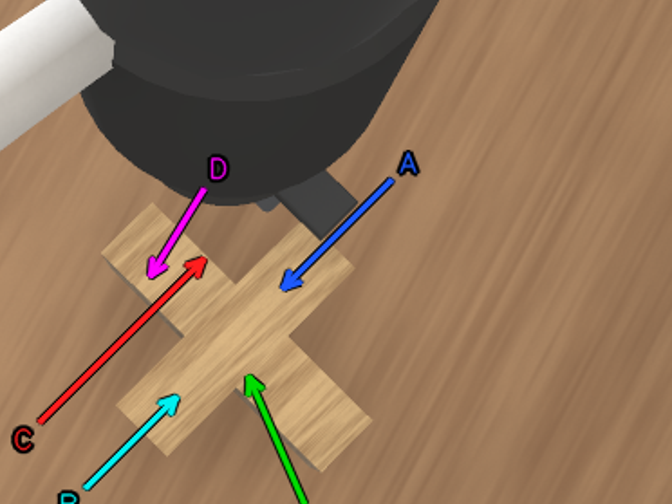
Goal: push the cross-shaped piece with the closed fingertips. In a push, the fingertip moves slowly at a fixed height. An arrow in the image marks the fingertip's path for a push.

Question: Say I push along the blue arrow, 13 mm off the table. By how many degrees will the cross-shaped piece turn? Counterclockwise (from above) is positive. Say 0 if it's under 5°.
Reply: 0
